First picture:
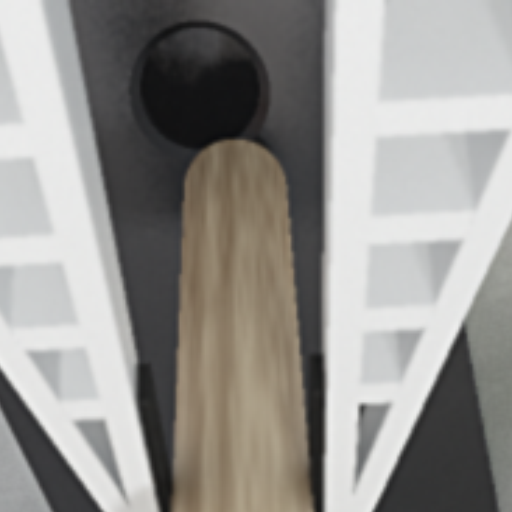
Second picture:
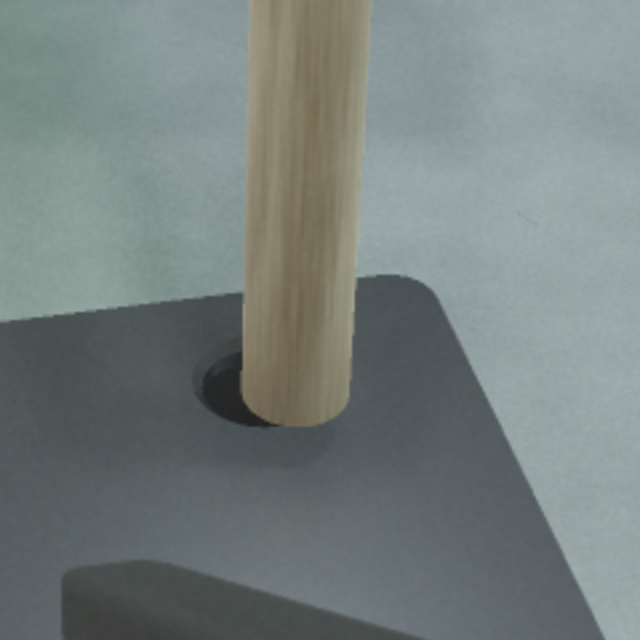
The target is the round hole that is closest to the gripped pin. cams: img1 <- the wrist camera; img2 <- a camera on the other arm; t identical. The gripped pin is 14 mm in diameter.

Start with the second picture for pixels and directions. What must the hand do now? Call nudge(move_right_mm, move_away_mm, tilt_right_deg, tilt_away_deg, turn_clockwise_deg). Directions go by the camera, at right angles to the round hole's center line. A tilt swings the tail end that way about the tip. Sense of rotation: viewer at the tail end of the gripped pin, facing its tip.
nudge(-4.5, 10.1, 0, 0, 0)
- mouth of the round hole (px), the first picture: [200, 95]
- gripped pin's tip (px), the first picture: [235, 189]
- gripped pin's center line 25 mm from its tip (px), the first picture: [237, 282]
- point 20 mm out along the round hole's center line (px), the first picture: [198, 160]
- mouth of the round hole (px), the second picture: [261, 380]
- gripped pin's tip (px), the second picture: [295, 390]
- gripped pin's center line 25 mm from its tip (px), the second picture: [301, 237]
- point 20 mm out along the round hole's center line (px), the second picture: [265, 263]
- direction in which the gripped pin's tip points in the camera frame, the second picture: [0.02, 0.83, 0.56]
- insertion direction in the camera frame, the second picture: [0.02, 0.83, 0.56]
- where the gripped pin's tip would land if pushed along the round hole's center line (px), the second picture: [293, 431]
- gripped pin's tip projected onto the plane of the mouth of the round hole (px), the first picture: [234, 166]
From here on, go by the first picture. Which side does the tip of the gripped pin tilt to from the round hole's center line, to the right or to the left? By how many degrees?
0 deg
